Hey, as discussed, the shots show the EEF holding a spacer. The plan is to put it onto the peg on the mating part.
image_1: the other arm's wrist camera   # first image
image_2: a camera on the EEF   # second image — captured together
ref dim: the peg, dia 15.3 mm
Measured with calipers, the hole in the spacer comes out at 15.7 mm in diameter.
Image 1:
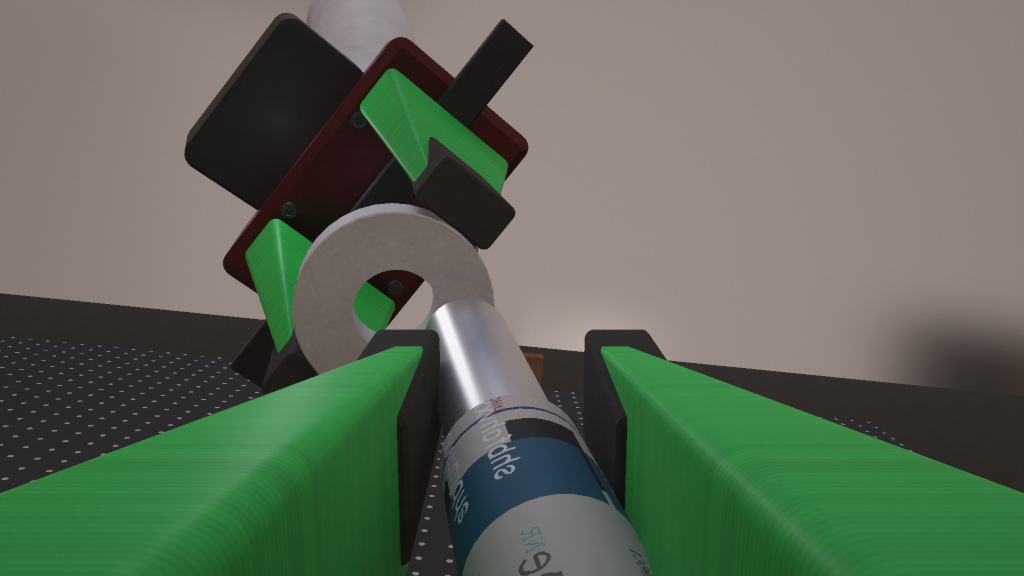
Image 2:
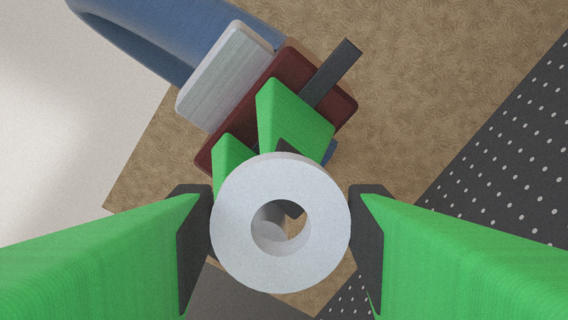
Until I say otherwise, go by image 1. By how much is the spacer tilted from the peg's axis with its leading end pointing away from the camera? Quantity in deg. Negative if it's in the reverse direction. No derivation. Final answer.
-1

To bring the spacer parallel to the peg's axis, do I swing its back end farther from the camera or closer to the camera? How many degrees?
closer, 1 degree

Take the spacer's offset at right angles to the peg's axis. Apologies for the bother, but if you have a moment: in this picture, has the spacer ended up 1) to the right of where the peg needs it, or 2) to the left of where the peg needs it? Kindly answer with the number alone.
2

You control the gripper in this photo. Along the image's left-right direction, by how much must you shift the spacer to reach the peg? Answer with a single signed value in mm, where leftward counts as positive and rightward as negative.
-11.0 mm

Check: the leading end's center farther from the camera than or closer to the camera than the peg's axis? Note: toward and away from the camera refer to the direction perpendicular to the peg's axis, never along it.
closer

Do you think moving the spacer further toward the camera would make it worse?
Yes

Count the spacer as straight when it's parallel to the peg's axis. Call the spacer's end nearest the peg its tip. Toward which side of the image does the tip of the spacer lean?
Right

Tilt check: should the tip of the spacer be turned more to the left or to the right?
left
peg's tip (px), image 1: [466, 339]
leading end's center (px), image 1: [396, 311]
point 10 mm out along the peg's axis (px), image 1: [459, 321]
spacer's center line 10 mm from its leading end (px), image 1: [393, 297]
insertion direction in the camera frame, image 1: [0.18, 0.28, -0.94]
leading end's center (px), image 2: [279, 215]
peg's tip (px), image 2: [263, 244]
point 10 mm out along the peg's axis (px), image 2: [261, 258]
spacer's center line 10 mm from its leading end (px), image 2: [280, 227]
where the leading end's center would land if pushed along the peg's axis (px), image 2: [279, 208]
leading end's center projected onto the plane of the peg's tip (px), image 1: [397, 323]

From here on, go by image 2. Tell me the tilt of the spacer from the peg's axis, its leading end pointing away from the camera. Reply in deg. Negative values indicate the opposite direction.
0
